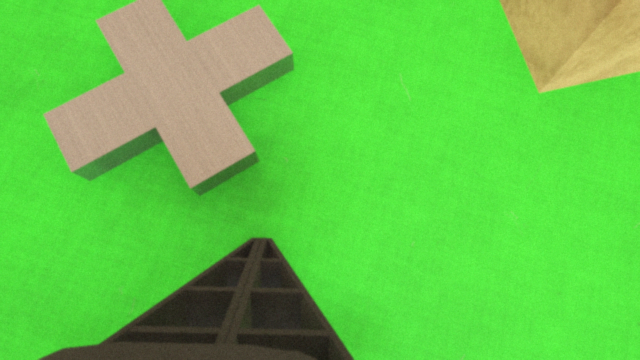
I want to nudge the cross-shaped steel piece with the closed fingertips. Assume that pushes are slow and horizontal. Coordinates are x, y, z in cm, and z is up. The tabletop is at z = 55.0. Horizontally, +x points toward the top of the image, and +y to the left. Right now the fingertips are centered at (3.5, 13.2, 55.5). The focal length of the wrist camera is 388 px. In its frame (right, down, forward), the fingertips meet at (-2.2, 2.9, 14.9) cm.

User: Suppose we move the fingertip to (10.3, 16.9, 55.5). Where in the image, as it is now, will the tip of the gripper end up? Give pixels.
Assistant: (180, 94)

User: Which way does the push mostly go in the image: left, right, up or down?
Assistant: up

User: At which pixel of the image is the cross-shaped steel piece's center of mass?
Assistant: (177, 90)

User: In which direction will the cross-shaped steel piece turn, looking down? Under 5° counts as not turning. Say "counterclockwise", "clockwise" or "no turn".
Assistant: no turn

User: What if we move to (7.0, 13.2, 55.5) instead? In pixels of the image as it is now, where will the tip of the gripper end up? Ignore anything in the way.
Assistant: (265, 168)
